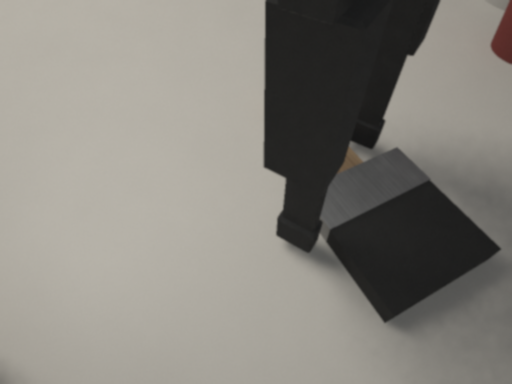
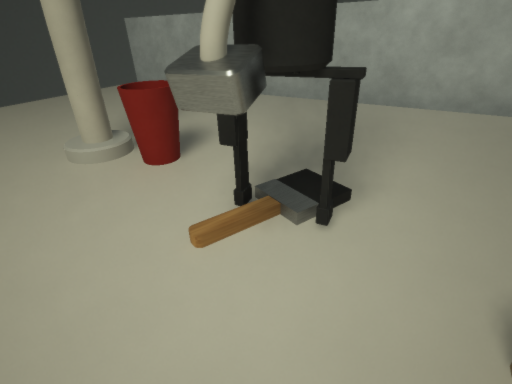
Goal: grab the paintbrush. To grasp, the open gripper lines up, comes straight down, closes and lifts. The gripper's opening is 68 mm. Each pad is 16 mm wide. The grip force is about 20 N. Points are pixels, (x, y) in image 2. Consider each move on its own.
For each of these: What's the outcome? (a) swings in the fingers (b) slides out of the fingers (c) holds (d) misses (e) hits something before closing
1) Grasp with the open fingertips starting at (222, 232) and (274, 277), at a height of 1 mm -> e
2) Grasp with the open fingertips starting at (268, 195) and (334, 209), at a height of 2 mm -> e
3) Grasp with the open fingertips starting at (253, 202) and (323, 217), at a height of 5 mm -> c
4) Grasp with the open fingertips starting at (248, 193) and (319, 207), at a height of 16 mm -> d
